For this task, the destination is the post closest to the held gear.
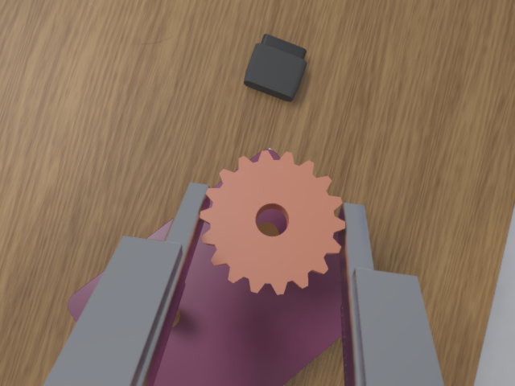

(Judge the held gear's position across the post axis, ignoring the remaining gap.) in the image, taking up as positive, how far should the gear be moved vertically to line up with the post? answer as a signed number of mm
-2.1 mm
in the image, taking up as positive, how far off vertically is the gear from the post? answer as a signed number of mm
+2.1 mm
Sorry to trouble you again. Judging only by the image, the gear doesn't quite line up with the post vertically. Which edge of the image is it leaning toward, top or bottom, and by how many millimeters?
Top, 2.1 mm
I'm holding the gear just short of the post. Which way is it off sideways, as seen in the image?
Right.
